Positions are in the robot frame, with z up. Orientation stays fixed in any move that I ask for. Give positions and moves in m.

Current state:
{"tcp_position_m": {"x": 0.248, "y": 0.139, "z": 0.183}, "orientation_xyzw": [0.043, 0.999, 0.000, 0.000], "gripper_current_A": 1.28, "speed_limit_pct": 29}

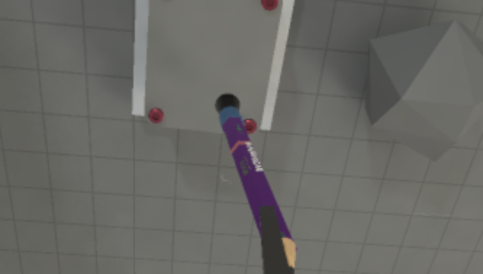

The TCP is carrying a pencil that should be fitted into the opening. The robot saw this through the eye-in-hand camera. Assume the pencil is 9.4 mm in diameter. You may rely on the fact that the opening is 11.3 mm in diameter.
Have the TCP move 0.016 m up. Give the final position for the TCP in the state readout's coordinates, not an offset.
{"x": 0.248, "y": 0.139, "z": 0.199}
